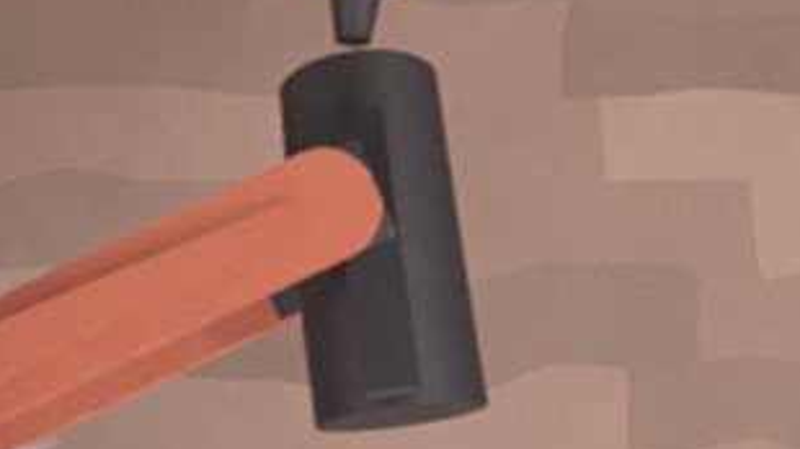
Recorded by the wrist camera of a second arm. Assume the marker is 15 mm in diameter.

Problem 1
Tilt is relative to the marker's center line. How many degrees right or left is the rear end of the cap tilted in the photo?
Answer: 8° right.

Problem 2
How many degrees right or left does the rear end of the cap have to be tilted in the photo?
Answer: 8° left.

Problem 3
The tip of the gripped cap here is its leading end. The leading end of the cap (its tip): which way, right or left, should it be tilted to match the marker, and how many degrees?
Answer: Right, 8°

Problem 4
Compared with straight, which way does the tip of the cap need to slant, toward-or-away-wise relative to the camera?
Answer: Toward the camera

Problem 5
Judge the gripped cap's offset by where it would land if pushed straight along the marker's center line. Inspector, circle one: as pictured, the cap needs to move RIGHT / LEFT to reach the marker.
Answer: Left

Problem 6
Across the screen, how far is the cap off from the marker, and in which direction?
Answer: 1.0 mm to the right
